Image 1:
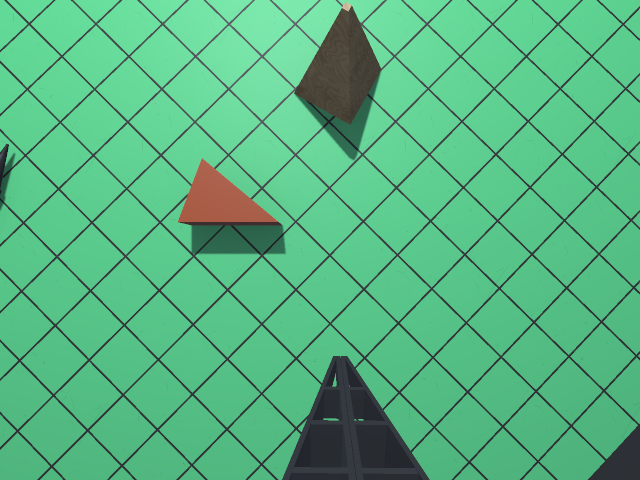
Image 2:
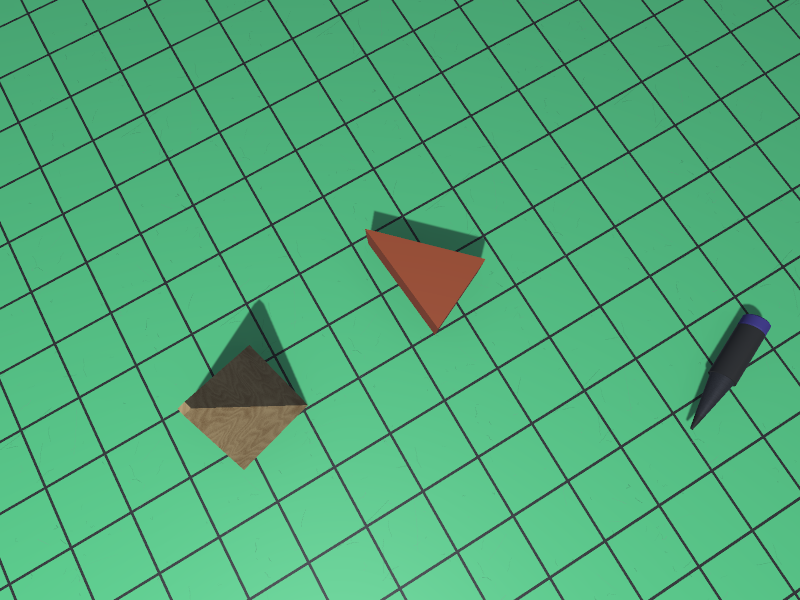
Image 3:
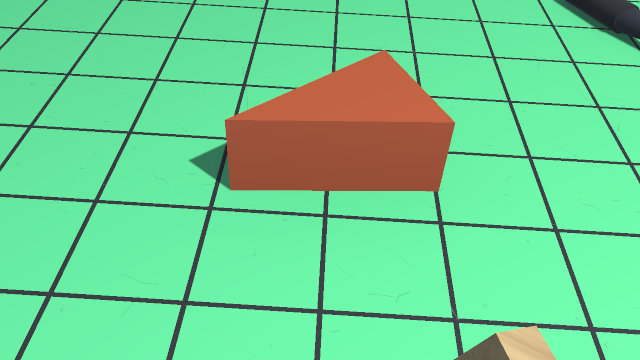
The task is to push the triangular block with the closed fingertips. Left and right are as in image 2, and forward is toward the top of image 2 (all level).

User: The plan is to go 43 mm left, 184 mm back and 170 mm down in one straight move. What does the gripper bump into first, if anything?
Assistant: The wooden pyramid
